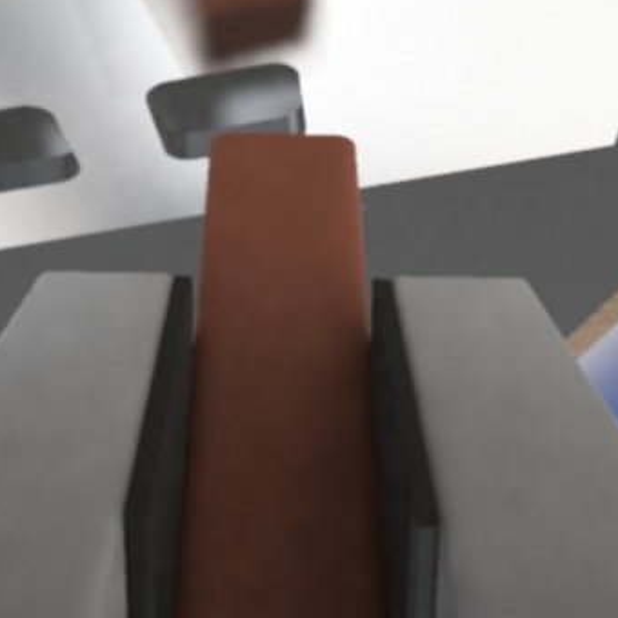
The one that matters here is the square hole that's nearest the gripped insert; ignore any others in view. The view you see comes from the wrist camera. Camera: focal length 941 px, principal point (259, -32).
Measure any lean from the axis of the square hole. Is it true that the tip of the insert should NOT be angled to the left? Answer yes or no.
no
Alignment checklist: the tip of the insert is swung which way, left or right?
right
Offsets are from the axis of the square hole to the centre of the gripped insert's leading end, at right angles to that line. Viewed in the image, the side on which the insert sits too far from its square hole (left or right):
Right
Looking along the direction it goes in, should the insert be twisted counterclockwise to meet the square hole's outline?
Yes.
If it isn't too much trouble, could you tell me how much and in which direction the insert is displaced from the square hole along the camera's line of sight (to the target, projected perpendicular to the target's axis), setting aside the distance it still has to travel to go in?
1 mm toward the camera
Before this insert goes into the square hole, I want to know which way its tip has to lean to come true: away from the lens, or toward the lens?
Toward the lens
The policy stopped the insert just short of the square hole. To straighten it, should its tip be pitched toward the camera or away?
Its tip should be pitched toward the camera.
